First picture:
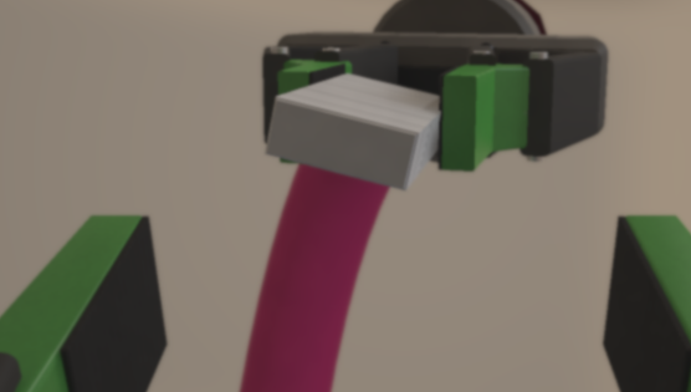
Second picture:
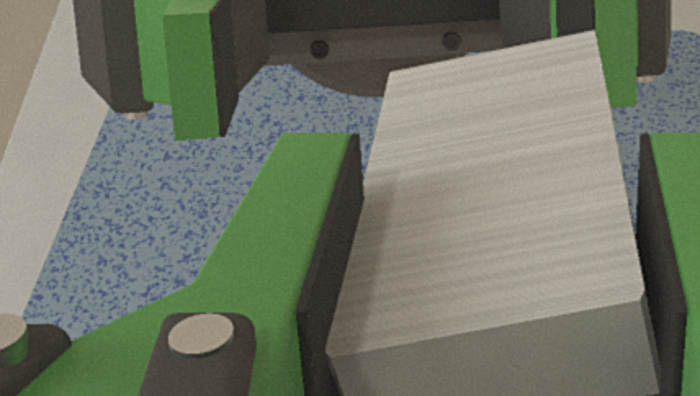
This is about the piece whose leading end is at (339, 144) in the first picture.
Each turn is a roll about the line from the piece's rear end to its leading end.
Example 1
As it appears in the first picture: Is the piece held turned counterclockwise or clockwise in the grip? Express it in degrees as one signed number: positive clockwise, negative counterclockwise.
12.2

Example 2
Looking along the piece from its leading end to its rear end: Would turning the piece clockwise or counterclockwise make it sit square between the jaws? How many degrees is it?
Counterclockwise, 12.2°
